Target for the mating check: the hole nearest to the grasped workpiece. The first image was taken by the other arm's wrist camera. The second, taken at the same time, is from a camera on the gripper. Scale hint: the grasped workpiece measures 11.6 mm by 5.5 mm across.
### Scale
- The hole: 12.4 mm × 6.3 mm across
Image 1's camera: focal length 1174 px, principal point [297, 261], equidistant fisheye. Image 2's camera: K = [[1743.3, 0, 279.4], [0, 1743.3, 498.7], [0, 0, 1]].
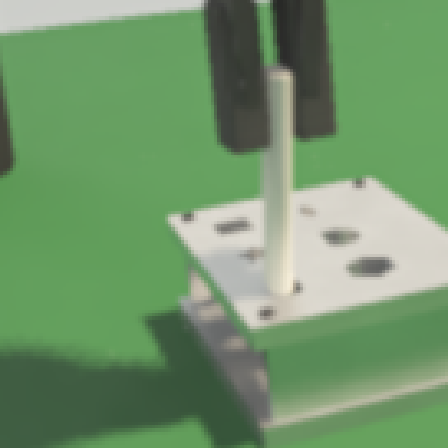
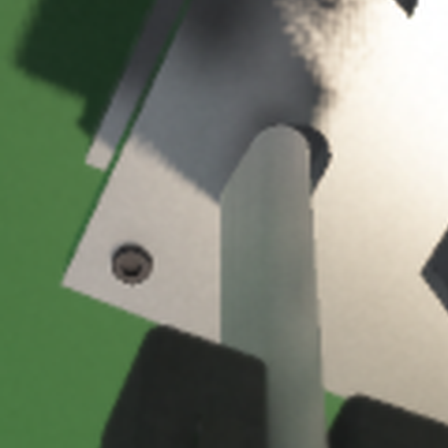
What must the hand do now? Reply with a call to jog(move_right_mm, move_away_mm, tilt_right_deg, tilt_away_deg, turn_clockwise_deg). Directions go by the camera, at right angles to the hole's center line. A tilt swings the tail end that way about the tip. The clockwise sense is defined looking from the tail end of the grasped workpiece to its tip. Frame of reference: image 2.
jog(2.0, 0.9, -1, -6, -3)
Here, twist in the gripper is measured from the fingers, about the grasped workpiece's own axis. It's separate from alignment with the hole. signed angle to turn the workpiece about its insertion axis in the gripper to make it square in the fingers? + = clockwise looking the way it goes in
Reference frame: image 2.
-6°
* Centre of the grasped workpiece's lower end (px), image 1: [278, 284]
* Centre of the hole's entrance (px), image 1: [286, 285]
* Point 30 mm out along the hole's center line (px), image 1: [274, 171]
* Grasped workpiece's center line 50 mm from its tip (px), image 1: [276, 92]
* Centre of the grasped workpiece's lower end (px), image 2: [264, 175]
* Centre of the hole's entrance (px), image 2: [285, 180]
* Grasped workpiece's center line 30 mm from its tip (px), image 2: [270, 373]
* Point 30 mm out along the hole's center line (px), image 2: [285, 348]
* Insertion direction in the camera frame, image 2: [0.00, -0.61, 0.79]
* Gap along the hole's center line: 0.7 mm
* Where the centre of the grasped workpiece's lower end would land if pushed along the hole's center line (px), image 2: [264, 171]
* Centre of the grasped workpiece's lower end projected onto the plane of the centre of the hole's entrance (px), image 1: [278, 287]
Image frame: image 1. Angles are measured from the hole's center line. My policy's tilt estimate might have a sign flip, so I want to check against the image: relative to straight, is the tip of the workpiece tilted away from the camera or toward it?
The tip is tilted away from the camera.
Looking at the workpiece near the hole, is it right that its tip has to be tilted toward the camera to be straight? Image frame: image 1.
Yes
